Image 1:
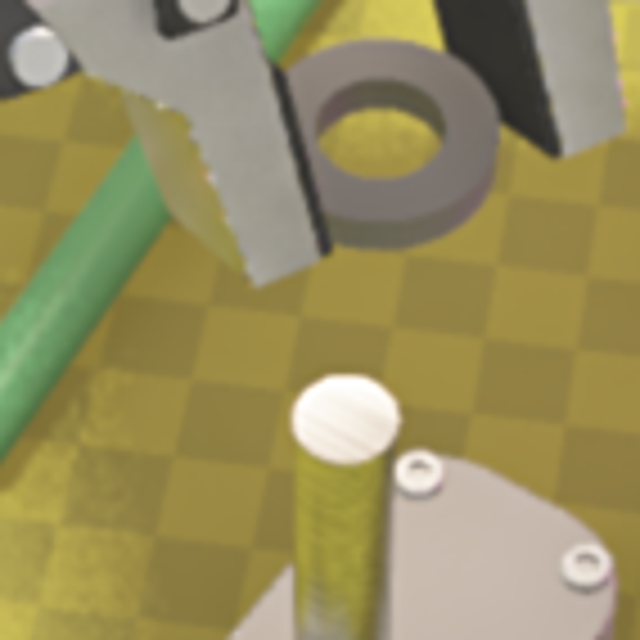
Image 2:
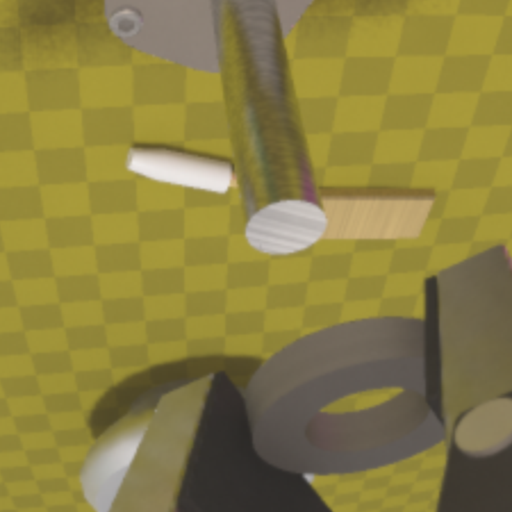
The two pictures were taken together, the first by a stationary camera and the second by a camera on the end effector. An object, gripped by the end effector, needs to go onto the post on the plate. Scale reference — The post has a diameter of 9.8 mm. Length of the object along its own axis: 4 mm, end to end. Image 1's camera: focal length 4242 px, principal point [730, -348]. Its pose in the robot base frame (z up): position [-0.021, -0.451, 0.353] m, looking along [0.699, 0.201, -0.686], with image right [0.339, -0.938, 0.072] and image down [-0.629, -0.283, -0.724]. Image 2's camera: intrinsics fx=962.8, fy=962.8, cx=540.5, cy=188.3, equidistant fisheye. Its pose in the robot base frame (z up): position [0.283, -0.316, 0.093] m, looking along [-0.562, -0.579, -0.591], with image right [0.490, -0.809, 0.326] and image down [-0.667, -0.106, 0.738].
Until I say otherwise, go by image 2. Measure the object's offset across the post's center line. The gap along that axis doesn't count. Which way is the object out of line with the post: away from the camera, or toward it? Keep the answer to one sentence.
It is out of line toward the camera.

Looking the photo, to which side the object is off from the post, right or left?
Right

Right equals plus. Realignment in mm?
-3.5 mm

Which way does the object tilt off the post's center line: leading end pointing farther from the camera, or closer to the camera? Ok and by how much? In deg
0.1 degrees farther
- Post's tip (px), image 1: [346, 419]
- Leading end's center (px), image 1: [379, 159]
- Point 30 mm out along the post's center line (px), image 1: [349, 219]
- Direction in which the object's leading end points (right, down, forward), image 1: [-0.07, 0.72, 0.69]
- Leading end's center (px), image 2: [356, 381]
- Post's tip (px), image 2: [286, 228]
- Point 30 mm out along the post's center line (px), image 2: [339, 453]
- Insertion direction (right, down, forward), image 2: [-0.33, -0.74, 0.59]
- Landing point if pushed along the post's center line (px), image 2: [304, 172]
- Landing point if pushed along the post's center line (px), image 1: [375, 340]
